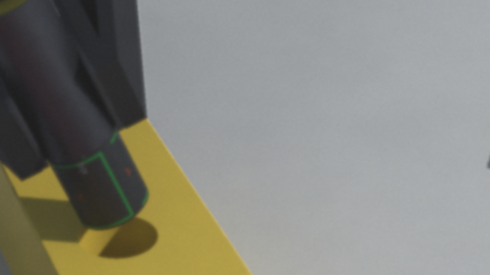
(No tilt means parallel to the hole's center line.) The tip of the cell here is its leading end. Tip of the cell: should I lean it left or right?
Left.
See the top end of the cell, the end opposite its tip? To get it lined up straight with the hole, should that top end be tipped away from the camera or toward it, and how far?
Away from the camera, 4 degrees.
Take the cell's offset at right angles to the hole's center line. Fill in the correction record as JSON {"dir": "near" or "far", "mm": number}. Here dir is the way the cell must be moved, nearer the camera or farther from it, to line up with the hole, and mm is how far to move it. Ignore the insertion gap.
{"dir": "near", "mm": 3.3}
